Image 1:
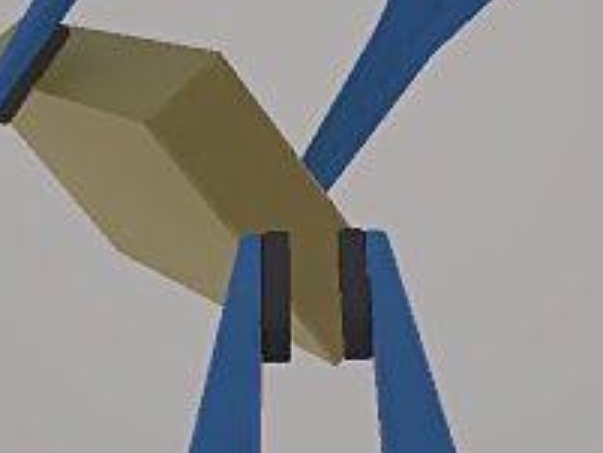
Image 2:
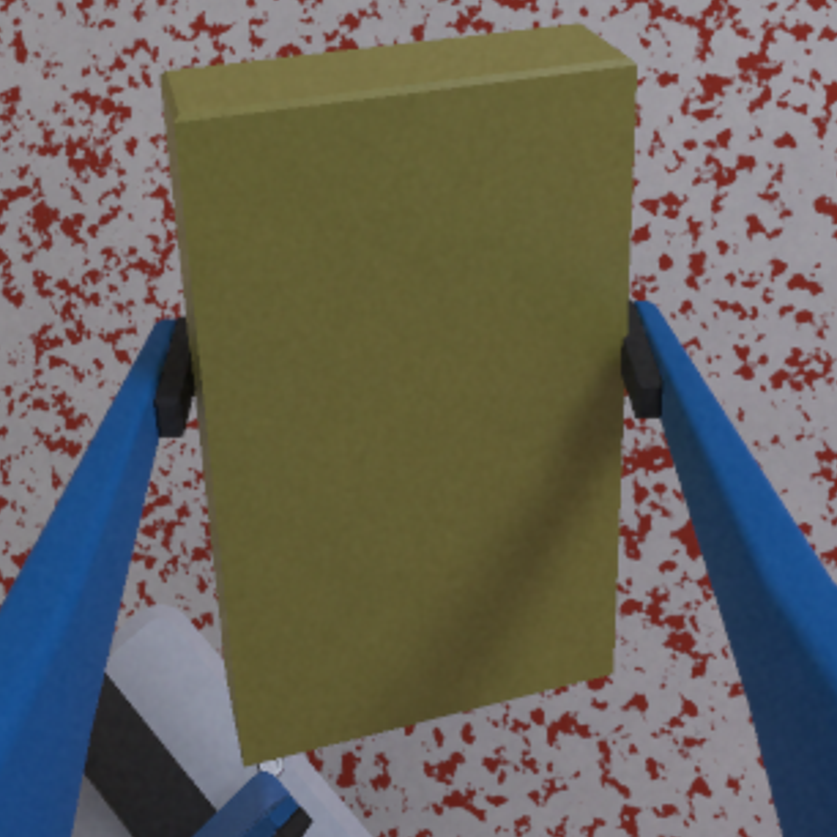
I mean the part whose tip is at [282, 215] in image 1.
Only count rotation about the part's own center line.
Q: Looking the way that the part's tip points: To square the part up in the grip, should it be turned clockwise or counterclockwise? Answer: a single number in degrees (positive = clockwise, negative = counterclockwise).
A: 15
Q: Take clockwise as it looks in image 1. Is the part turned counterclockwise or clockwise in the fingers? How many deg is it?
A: Clockwise, 15 degrees
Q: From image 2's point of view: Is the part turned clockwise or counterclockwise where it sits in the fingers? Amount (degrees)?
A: Counterclockwise, 15 degrees
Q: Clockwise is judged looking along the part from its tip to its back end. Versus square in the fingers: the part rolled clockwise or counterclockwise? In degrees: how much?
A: Clockwise, 15 degrees
